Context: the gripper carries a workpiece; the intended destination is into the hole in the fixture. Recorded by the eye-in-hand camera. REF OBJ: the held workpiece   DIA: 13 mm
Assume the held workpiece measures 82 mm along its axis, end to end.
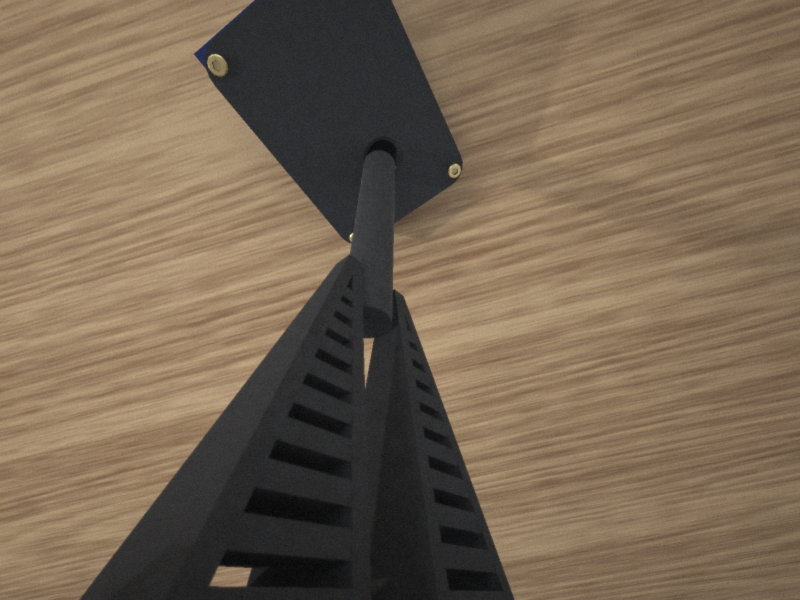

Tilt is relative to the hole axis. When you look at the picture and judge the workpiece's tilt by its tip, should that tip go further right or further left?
The tip should go further left.

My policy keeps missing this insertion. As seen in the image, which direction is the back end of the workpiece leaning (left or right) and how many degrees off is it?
Left, 12 degrees

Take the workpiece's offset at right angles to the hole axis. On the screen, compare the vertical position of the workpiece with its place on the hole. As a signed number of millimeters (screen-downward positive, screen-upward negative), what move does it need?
-2.0 mm

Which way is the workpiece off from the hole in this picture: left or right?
left

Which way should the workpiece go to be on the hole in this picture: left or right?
right

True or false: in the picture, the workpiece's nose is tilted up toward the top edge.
True

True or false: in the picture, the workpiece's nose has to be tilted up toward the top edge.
False

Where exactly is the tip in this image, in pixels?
[379, 166]

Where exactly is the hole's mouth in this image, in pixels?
[383, 158]

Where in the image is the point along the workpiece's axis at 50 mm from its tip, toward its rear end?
[372, 241]

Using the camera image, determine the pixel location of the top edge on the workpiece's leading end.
[378, 150]

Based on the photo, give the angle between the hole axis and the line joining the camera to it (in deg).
17°

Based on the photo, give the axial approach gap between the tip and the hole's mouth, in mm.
3.3 mm

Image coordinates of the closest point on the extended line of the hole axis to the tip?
[384, 160]

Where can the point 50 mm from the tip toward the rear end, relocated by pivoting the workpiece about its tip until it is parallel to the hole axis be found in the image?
[407, 212]

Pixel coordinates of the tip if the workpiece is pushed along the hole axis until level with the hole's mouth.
[378, 163]
